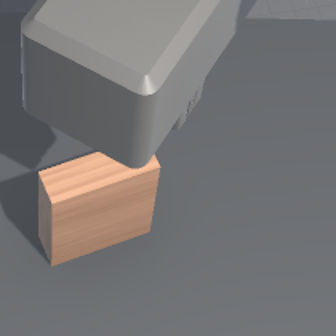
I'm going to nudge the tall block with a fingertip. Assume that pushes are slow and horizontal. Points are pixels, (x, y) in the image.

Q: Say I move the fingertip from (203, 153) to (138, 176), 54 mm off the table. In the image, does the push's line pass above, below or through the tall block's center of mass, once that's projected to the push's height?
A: Through it

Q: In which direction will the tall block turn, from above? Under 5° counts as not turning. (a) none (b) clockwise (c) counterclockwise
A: a
